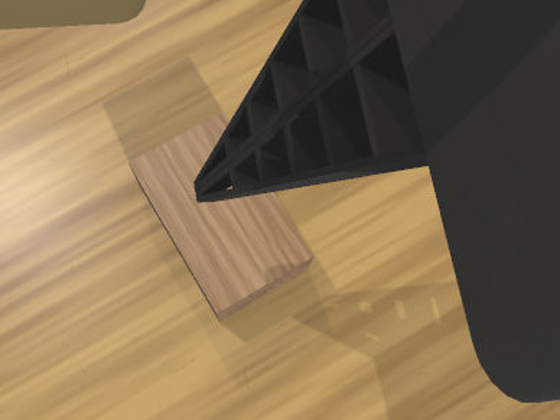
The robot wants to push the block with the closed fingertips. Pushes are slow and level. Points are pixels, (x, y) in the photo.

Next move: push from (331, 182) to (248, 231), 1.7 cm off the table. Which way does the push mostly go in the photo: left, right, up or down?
left

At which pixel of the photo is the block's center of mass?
(221, 217)

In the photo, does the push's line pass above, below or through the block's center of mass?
Below it

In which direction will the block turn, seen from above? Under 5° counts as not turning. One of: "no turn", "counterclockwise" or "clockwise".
clockwise
